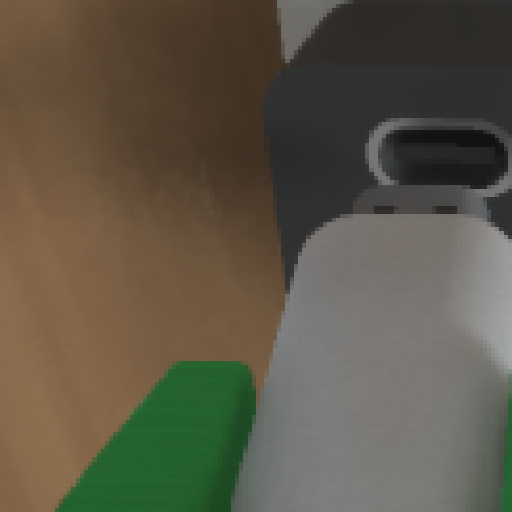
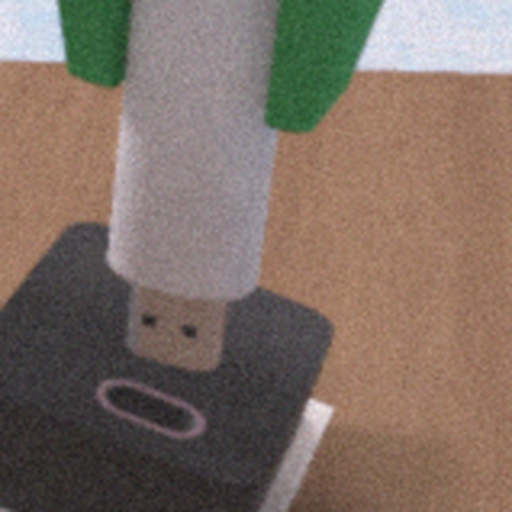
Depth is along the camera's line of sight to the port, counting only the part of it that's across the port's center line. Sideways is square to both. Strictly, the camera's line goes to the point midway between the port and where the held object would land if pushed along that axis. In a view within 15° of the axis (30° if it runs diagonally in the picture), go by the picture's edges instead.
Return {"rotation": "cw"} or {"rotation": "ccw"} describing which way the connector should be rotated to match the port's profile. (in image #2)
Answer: {"rotation": "ccw"}
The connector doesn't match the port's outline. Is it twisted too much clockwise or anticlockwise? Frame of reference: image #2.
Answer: clockwise
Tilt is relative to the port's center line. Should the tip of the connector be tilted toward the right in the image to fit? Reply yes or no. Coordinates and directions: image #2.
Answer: no
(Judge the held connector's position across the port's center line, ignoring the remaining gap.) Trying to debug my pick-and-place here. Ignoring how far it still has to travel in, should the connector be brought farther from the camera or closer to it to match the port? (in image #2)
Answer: Closer
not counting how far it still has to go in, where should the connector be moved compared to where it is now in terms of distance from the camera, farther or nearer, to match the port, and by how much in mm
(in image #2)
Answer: nearer, 1.5 mm
